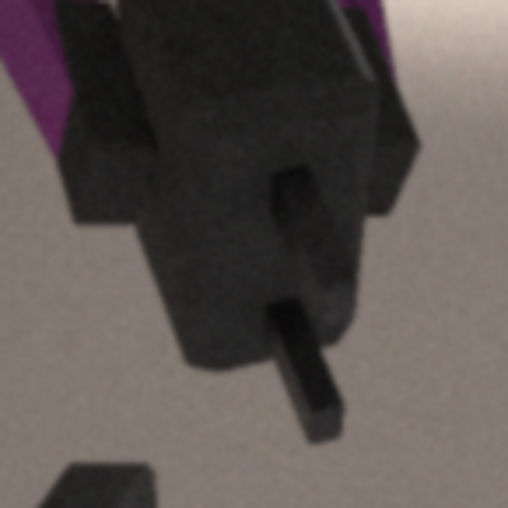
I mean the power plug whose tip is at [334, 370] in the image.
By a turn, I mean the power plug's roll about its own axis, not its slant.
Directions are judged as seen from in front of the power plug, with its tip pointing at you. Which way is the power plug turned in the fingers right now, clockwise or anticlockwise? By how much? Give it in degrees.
anticlockwise, 12°
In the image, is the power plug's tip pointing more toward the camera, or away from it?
toward
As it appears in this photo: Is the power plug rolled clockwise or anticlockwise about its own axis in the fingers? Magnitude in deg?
anticlockwise, 12°
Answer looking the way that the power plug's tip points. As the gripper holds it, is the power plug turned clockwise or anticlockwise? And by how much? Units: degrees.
clockwise, 12°
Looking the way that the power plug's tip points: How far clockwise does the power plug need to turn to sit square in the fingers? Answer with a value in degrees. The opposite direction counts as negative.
-12
